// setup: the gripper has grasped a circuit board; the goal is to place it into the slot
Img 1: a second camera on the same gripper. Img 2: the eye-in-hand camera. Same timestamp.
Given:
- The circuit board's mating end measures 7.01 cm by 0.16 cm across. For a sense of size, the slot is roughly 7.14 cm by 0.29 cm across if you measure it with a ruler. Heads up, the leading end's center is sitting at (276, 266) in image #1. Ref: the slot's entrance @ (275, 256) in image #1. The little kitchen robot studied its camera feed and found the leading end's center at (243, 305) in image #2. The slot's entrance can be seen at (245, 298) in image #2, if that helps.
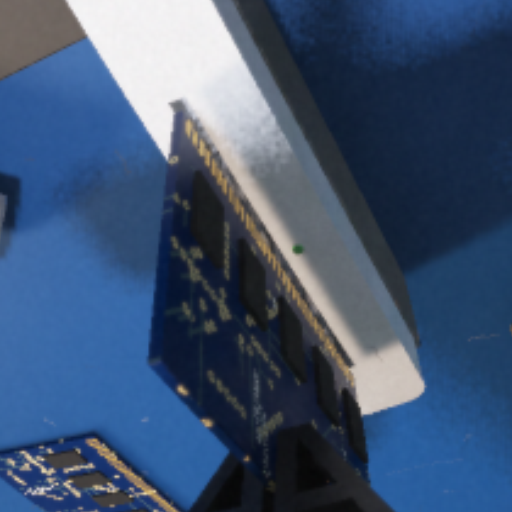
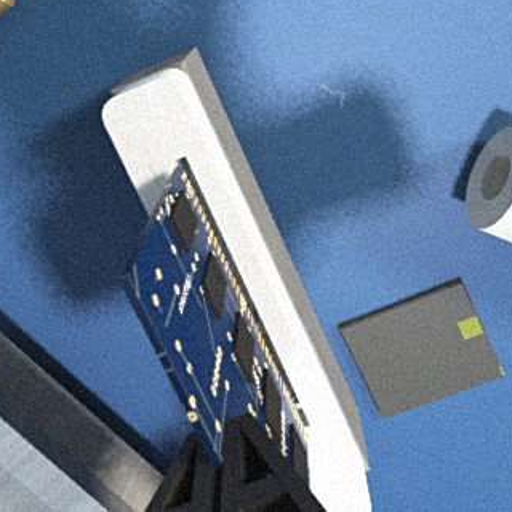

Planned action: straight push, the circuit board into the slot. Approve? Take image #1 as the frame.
Yes. It's lined up and straight, so guide it straight in.
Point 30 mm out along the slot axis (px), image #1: (284, 396)
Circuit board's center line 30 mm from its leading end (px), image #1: (286, 409)
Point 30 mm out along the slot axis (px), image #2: (236, 391)
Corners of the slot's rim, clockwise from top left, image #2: (173, 161), (185, 156), (311, 425), (299, 429)
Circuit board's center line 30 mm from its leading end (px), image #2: (234, 402)
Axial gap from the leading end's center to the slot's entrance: 2.5 mm
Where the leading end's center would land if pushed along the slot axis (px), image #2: (244, 299)
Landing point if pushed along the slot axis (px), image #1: (275, 256)
